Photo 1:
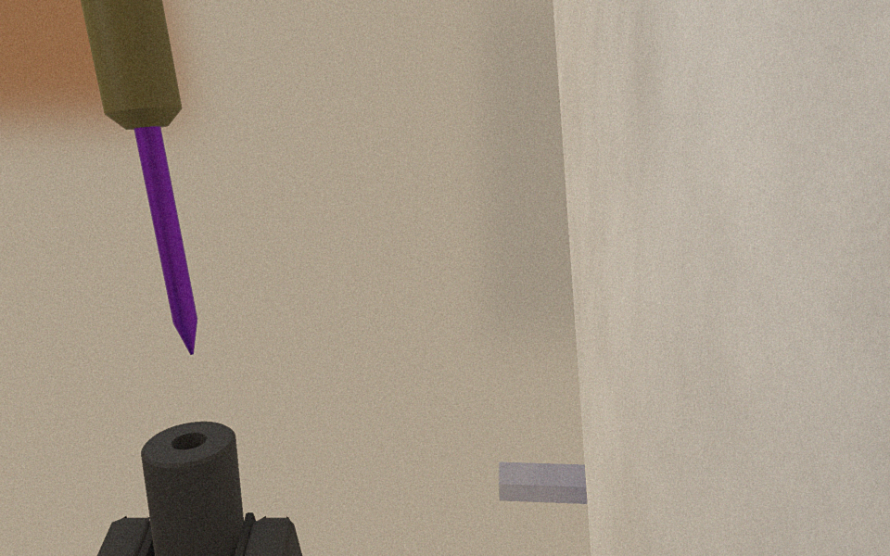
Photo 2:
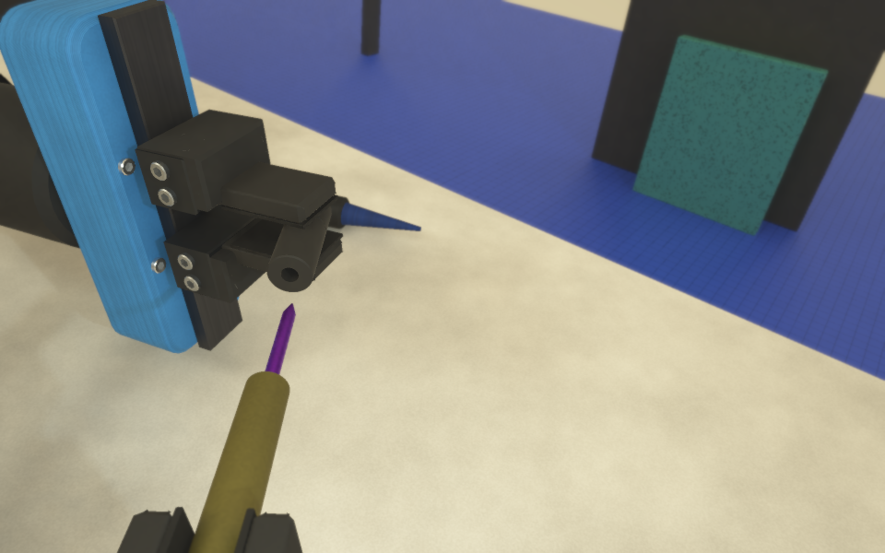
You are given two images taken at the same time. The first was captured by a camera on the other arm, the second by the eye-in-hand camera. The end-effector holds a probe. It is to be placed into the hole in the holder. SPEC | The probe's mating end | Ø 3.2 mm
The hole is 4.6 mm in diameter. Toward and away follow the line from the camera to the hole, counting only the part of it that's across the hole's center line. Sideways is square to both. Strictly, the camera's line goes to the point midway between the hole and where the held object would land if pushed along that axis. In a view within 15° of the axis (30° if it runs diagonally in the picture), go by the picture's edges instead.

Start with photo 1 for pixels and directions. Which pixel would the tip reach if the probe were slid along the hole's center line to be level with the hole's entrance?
(200, 430)
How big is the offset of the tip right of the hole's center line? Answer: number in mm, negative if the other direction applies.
1.6
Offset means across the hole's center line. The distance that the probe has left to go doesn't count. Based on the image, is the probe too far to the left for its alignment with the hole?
No
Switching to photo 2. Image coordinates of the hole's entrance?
(289, 274)
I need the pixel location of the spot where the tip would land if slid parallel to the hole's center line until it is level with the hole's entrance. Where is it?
(300, 276)
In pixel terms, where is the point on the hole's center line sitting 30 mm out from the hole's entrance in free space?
(262, 353)
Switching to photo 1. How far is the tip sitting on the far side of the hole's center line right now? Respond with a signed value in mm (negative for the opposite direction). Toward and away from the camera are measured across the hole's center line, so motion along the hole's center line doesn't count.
2.4
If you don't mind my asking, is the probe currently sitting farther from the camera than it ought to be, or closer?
farther
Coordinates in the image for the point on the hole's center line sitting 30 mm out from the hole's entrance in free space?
(163, 223)
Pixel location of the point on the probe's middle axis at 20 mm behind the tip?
(163, 207)
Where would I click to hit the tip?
(191, 354)
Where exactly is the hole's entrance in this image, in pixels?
(189, 441)
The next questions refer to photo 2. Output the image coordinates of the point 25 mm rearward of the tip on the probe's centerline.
(273, 367)
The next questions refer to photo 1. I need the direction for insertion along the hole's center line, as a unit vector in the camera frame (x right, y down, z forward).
[0.00, 0.96, 0.26]
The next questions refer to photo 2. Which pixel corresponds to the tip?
(292, 303)
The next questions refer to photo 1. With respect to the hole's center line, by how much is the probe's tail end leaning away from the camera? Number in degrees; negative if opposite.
5
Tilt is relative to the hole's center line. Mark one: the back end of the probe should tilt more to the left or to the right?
right
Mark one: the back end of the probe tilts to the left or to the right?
left
